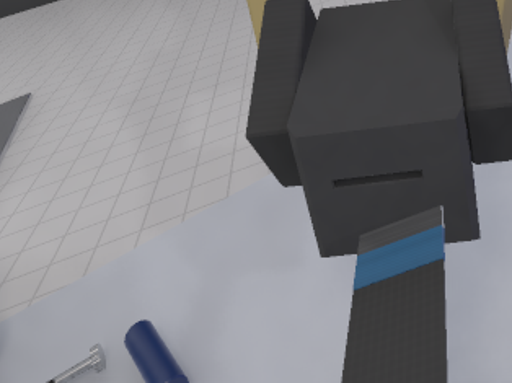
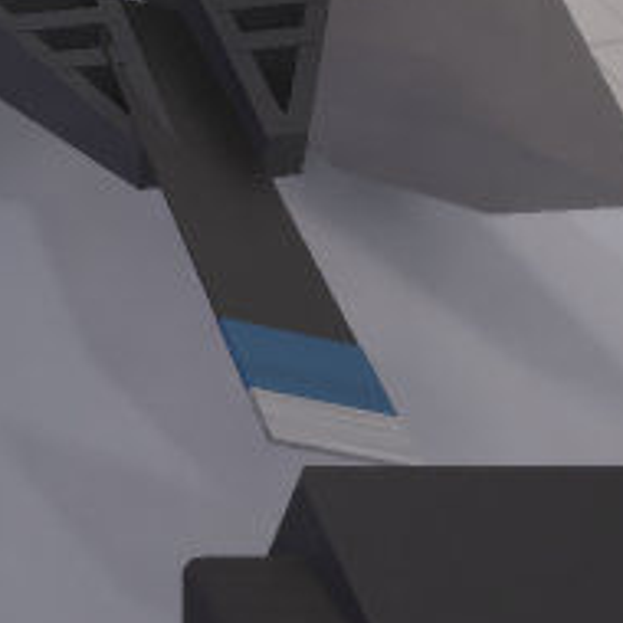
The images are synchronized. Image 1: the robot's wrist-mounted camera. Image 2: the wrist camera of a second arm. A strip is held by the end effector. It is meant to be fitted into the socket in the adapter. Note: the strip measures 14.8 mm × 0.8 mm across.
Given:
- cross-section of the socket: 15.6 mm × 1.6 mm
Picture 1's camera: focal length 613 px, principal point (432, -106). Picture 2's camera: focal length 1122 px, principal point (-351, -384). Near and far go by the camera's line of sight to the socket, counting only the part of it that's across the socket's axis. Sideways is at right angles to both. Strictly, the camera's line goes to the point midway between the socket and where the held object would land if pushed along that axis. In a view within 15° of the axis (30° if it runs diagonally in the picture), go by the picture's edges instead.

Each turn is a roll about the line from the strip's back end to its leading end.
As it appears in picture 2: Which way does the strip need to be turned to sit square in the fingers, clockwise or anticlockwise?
anticlockwise
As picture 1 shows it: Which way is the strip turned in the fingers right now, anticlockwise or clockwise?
anticlockwise
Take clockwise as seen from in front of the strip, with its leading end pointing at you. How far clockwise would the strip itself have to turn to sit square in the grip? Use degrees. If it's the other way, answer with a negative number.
-26
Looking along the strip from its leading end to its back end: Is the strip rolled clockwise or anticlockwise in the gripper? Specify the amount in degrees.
26° clockwise
